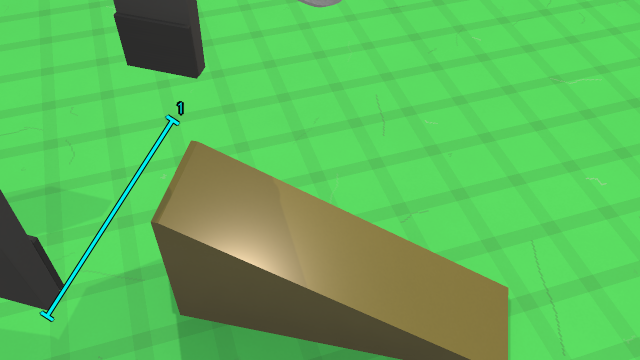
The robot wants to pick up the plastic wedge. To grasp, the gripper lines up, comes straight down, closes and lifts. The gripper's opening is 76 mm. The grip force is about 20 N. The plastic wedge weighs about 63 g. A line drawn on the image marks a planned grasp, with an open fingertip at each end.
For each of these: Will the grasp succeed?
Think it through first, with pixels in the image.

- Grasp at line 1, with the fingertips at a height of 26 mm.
Open fingertips: [47, 316] and [172, 120]
Way in: clear.
Between the pads: nothing. They close 9 mm to the side of it.
Answer: No.
